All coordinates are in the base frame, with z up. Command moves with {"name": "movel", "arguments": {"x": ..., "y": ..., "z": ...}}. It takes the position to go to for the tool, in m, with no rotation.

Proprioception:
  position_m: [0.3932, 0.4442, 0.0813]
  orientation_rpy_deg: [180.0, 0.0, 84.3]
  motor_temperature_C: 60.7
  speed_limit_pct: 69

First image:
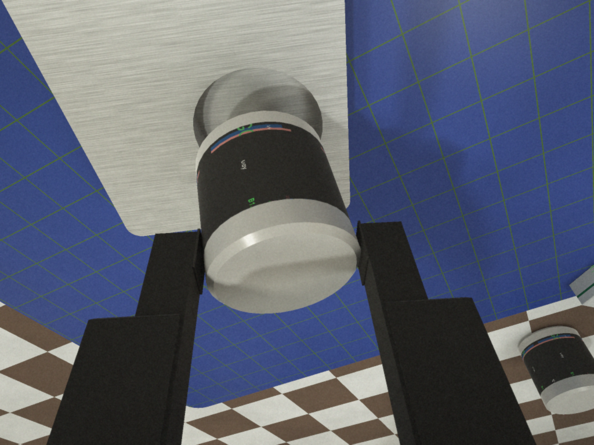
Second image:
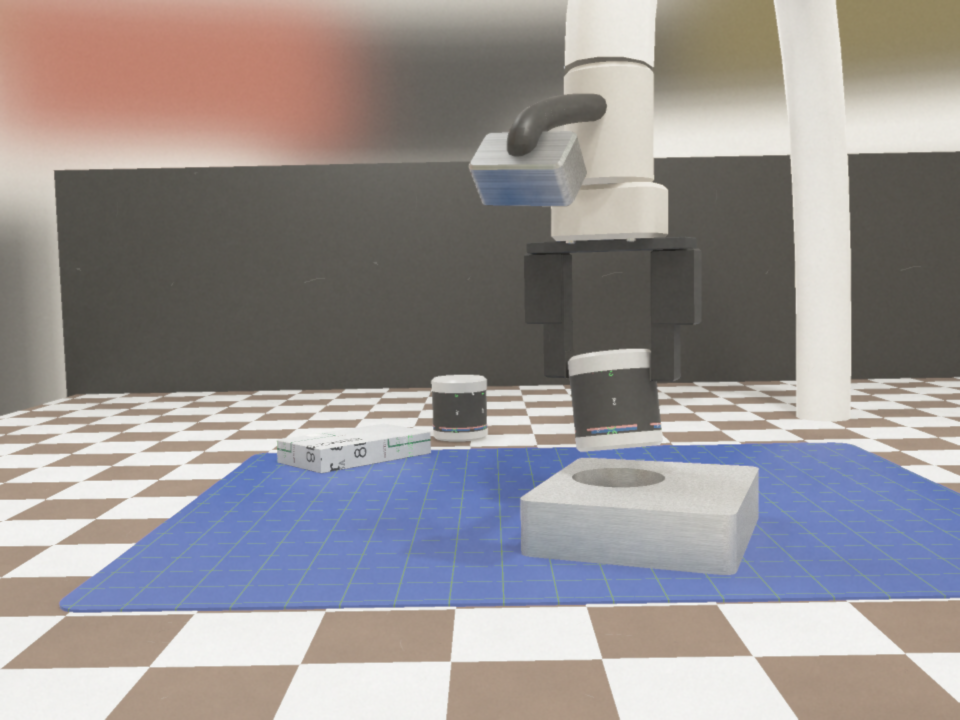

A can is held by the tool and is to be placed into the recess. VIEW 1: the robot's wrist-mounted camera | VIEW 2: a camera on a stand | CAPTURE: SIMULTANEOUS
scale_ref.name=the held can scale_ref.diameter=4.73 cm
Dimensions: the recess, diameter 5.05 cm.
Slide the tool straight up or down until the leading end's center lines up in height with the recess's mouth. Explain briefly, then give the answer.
Now at [0.3932, 0.4442, 0.0813]
Move by [0.0000, 0.0000, -0.0154]
x: 0.3932 + 0.0000 = 0.3932
y: 0.4442 + 0.0000 = 0.4442
z: 0.0813 - 0.0154 = 0.0659
Final answer: {"name": "movel", "arguments": {"x": 0.3932, "y": 0.4442, "z": 0.0659}}
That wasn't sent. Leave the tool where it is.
{"name": "movel", "arguments": {"x": 0.3932, "y": 0.4442, "z": 0.0813}}
